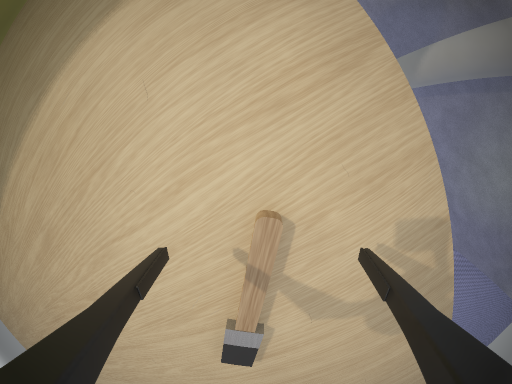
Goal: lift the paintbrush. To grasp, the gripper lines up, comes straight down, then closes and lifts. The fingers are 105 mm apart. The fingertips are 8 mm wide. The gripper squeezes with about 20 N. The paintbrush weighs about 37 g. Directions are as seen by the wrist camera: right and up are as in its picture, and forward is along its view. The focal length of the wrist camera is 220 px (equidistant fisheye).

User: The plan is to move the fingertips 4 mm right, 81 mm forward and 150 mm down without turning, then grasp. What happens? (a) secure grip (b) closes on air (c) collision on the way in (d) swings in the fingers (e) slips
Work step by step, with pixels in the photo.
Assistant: Open fingertips: (216, 357) and (311, 358)
Their height above the table: 8 mm
Way in: clear.
The fingers overlap it by 4 mm from their tips.
Width at the pads: 34 mm
Once gripped, the pads press on it head-on.
Weight: about 37 g
Center of mass: (246, 321), 72 mm horizontally from the middle of where it's gripped
The pads can hold that.
Answer: a

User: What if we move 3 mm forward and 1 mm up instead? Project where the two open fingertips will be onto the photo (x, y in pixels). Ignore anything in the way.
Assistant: (170, 249) and (356, 250)

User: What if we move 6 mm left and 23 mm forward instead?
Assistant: (172, 243) and (335, 245)

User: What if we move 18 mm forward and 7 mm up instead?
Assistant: (178, 234) and (347, 234)

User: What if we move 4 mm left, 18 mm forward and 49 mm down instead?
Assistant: (179, 312) and (333, 315)

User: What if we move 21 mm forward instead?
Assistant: (180, 244) and (344, 245)

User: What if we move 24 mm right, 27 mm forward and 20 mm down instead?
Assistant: (218, 272) and (368, 268)

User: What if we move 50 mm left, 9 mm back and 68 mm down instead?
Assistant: (111, 341) and (267, 367)
